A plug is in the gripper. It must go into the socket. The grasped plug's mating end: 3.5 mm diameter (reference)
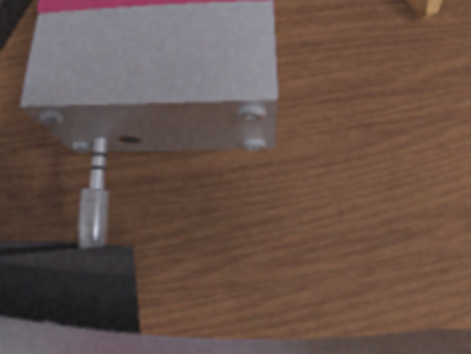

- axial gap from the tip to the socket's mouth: 0.2 mm
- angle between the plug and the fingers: 68.4°
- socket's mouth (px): (129, 139)
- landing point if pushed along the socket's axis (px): (101, 137)
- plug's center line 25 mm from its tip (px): (93, 235)
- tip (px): (101, 137)
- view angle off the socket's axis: 71.9°
